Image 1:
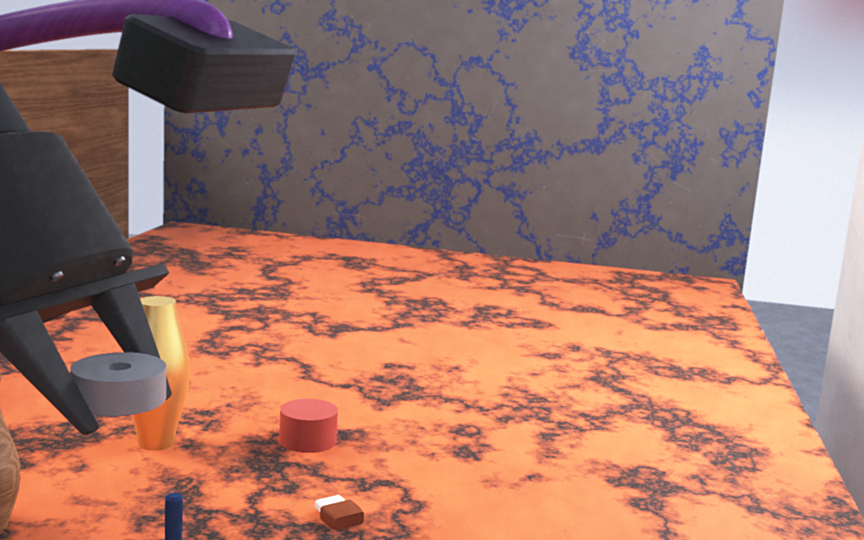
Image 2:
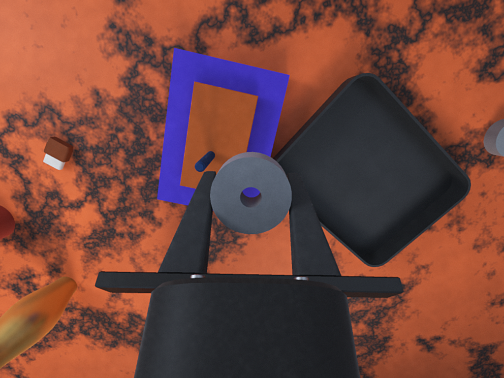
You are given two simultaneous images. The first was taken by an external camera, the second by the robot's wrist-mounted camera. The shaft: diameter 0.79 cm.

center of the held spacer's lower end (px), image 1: (118, 399)
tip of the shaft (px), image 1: (174, 495)
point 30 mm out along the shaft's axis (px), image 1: (174, 433)
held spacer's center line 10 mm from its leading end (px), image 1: (118, 376)
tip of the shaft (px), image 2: (199, 167)
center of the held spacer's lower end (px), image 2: (251, 188)
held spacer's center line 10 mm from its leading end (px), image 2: (251, 194)
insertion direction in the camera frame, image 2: [0.00, -0.29, 0.96]
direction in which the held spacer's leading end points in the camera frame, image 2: [0.02, -0.30, 0.95]
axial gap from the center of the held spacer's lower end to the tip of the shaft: 58.6 mm
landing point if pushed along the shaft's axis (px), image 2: (251, 164)
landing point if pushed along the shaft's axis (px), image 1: (118, 531)
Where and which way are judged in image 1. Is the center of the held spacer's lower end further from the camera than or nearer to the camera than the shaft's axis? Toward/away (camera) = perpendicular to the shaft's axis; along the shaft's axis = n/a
nearer
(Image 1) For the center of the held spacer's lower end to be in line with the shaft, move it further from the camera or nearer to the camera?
further
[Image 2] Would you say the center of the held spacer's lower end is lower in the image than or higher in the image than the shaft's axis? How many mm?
higher, 1.8 mm
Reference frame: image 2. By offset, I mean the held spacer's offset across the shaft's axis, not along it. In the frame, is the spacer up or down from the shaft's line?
It's up from the line in the frame.
